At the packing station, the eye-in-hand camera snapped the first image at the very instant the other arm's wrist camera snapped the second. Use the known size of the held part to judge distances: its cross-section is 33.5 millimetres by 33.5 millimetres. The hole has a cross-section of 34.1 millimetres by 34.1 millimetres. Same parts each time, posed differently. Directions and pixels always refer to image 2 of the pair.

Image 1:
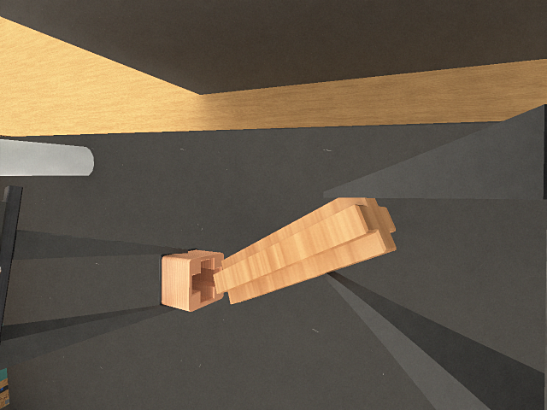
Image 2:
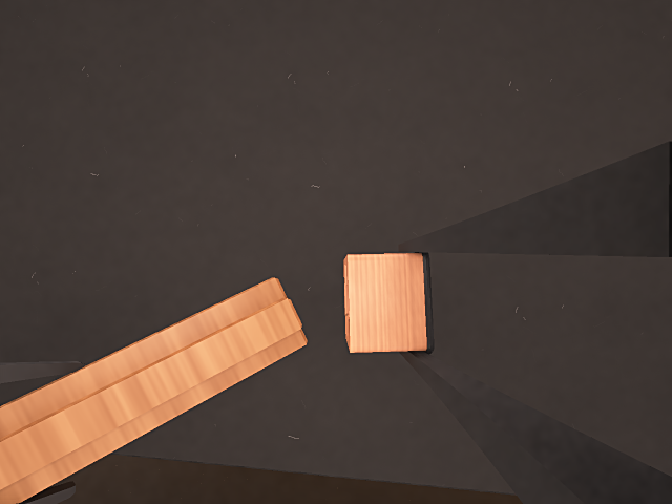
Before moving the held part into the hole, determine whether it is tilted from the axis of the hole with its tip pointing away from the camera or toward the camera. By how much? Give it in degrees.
Away, 13°

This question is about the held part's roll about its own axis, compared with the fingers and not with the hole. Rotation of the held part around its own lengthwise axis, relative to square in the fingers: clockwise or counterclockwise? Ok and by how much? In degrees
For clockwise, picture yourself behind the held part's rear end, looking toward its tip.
Clockwise, 5°

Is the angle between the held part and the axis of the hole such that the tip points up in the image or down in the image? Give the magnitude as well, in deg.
Up, 25°

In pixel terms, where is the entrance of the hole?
[346, 300]

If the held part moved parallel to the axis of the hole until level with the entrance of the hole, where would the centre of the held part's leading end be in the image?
[346, 307]

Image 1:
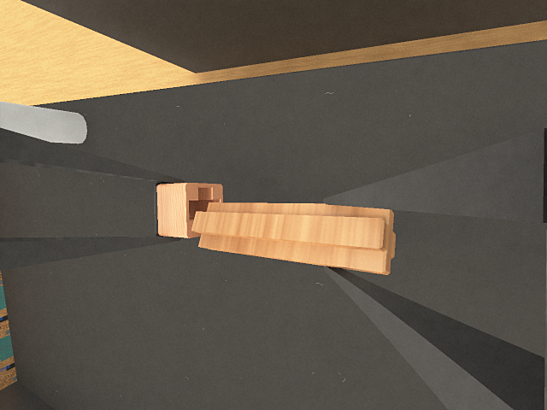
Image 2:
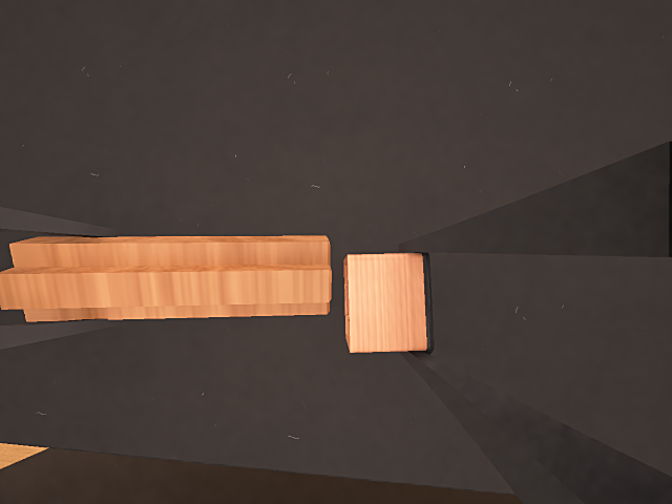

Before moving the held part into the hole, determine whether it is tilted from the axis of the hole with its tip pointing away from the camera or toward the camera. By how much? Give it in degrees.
Away, 4°

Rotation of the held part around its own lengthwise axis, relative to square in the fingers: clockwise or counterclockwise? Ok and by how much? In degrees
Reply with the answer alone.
Clockwise, 19°

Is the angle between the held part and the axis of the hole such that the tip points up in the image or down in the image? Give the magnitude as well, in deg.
0°

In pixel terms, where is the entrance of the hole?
[346, 300]

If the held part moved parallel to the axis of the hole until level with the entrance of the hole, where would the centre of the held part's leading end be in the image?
[346, 273]

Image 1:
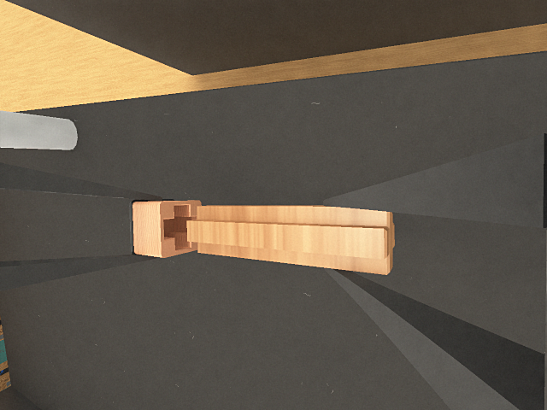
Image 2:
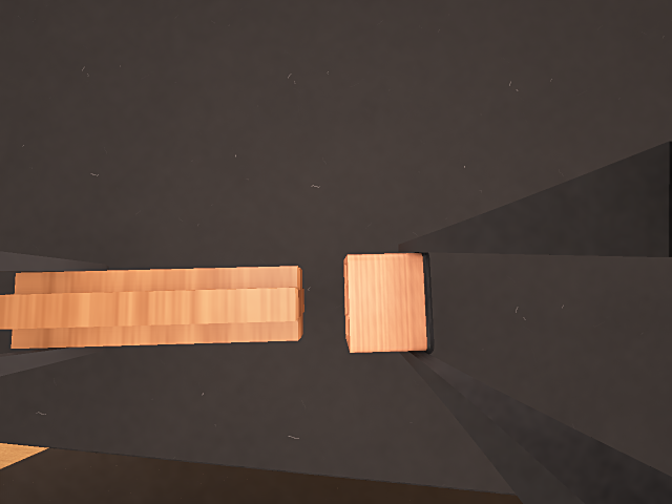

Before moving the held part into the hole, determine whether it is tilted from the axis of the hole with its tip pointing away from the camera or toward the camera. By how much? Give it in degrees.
0°

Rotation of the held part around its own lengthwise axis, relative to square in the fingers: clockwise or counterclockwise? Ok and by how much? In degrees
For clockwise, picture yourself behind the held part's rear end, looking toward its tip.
0°

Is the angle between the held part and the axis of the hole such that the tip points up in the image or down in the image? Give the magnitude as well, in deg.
0°

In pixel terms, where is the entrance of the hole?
[346, 300]

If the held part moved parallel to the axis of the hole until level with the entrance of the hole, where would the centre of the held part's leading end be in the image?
[346, 300]

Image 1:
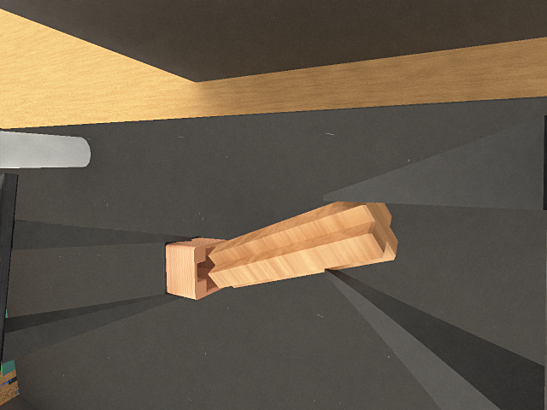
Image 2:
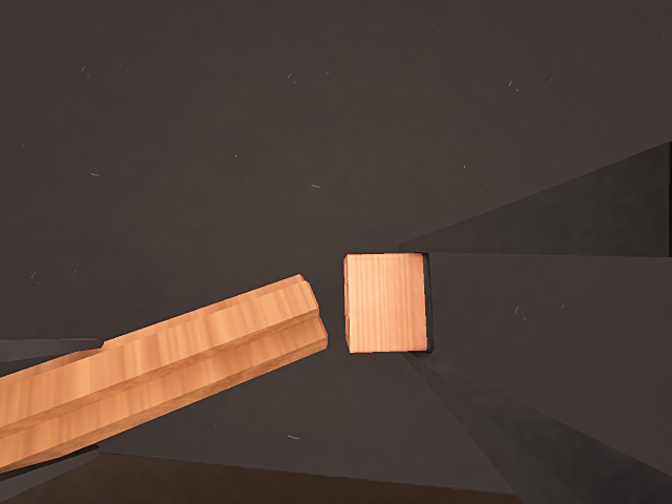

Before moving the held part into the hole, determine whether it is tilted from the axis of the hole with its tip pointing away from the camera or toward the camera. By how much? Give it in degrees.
Away, 10°

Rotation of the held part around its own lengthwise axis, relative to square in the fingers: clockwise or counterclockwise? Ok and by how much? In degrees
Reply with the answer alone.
Counterclockwise, 31°

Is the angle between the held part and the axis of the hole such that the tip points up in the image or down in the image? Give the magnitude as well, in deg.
Up, 19°

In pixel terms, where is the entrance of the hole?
[346, 300]

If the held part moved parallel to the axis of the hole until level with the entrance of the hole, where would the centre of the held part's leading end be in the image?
[347, 308]

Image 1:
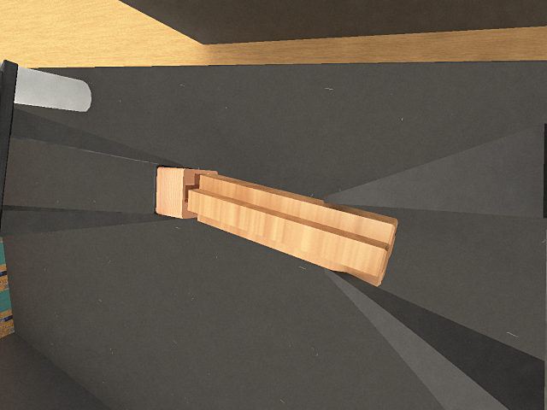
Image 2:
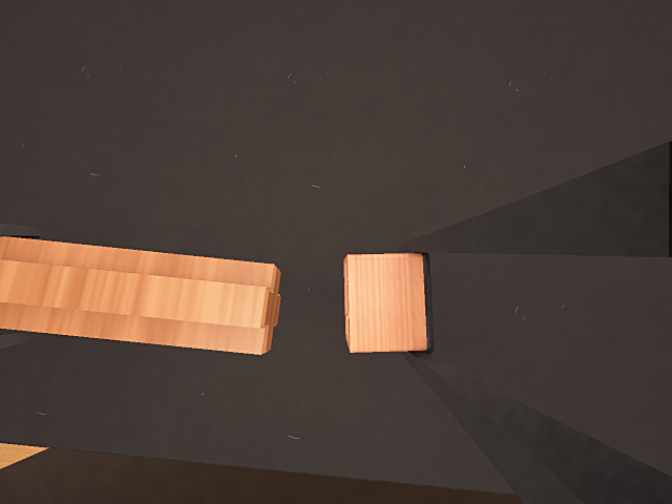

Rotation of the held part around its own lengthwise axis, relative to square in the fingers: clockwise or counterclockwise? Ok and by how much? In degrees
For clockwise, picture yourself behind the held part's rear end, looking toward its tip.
Counterclockwise, 7°

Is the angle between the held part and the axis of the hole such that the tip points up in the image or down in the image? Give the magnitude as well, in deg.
Down, 7°

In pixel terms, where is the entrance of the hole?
[346, 300]

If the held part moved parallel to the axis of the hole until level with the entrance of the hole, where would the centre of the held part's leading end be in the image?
[349, 307]
